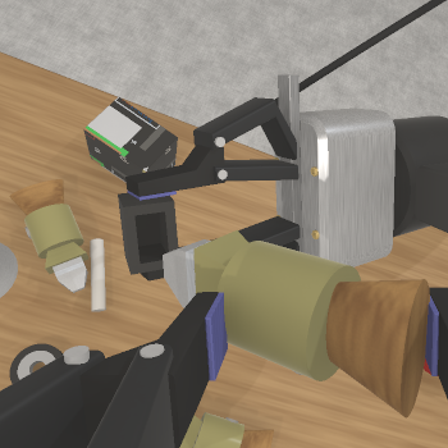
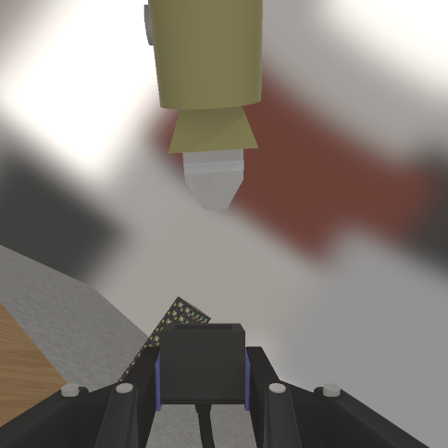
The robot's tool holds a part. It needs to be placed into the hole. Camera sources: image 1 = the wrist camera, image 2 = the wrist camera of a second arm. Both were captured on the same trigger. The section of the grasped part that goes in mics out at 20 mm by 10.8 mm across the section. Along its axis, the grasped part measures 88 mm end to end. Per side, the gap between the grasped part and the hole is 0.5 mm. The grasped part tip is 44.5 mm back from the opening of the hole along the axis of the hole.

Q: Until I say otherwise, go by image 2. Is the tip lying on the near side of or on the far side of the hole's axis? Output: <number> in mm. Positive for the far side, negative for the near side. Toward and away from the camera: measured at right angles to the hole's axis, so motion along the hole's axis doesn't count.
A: 1
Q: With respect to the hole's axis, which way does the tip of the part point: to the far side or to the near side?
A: Far side
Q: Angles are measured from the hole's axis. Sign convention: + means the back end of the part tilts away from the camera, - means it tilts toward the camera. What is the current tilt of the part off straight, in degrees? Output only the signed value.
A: -32
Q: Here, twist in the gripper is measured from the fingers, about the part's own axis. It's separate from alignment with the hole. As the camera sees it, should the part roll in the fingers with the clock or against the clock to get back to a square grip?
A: against the clock
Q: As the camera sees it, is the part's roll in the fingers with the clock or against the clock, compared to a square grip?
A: with the clock
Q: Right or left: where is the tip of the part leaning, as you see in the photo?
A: right
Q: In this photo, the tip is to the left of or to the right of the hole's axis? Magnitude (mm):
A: Right, 5 mm
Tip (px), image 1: (168, 264)
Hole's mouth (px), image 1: (152, 237)
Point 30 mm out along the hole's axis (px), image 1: (164, 262)
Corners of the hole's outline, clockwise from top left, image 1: (134, 215), (165, 211), (169, 258), (140, 264)
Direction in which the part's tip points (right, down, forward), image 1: [-0.86, -0.17, 0.48]
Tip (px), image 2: (215, 207)
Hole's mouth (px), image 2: (203, 327)
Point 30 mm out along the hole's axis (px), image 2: (203, 246)
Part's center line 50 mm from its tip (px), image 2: (207, 46)
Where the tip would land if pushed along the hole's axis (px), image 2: (215, 326)
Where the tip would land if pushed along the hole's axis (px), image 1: (150, 227)
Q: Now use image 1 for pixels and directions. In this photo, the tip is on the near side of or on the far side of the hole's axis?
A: Near side
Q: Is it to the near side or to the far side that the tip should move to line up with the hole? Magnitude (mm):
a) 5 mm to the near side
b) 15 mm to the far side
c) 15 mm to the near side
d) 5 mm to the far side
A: d
